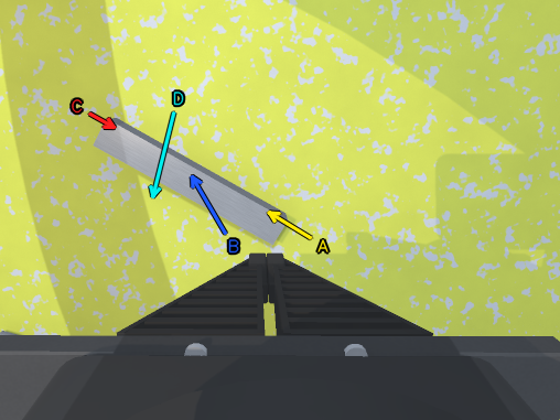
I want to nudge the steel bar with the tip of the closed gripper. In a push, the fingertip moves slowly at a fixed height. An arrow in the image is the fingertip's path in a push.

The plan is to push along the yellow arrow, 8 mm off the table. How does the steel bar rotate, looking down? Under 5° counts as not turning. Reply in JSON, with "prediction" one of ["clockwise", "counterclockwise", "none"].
{"prediction": "none"}
